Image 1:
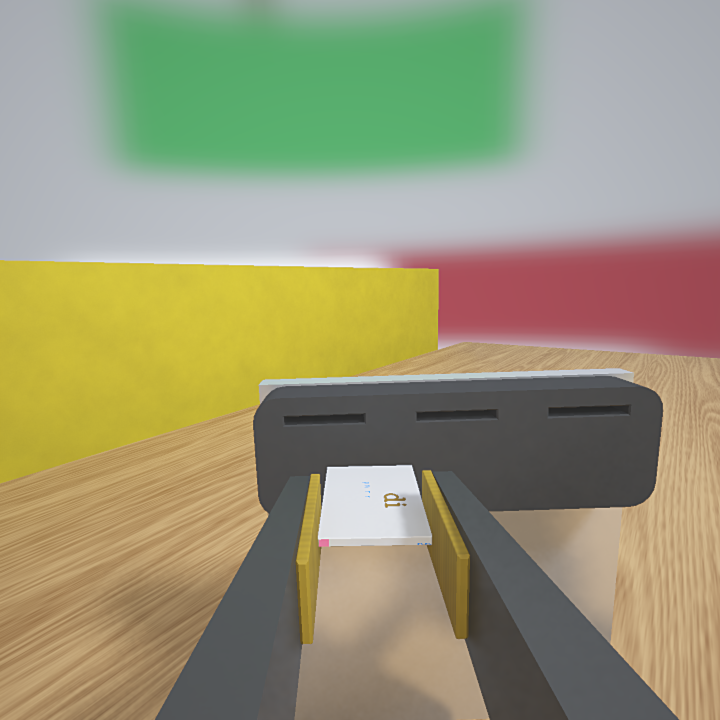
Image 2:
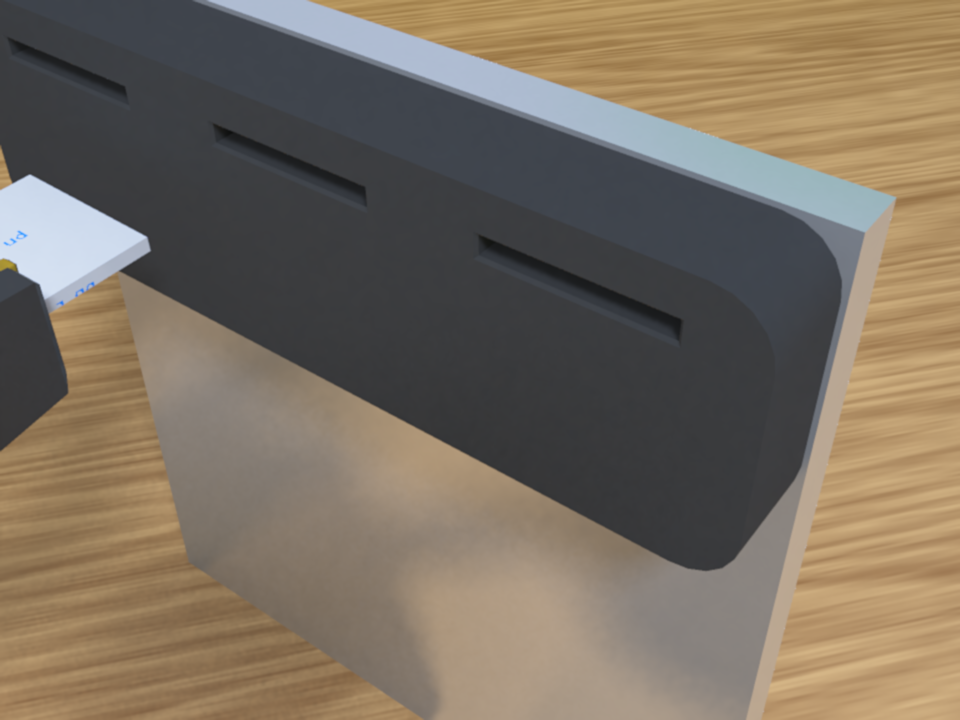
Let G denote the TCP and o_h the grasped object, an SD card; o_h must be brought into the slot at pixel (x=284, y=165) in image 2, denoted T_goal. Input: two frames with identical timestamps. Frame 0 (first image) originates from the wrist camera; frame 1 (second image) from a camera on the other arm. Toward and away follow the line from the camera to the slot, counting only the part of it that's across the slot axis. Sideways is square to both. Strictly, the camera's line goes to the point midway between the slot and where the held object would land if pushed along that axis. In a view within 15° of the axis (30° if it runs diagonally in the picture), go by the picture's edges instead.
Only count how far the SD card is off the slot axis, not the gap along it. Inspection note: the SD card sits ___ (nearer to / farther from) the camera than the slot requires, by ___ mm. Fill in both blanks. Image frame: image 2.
Farther from, 29.1 mm
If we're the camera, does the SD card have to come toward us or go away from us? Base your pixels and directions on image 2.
toward us
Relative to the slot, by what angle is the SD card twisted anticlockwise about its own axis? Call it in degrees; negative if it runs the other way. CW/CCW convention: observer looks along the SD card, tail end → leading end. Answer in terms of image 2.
0
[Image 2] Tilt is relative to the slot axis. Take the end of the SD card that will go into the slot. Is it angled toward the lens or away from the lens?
Toward the lens
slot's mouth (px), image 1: (456, 415)
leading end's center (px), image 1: (369, 469)
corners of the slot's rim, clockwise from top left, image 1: (416, 412), (497, 410), (496, 418), (416, 421)
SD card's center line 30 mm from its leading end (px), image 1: (374, 535)
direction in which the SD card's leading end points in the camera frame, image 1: [0.02, -0.20, 0.98]
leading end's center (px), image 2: (89, 210)
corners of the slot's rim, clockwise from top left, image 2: (210, 124), (363, 188), (364, 209), (213, 143)
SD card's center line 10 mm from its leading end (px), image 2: (24, 247)
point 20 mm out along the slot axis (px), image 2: (154, 243)
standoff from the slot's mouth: 0.96 cm
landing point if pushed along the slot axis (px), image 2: (146, 179)
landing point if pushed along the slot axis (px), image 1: (367, 455)
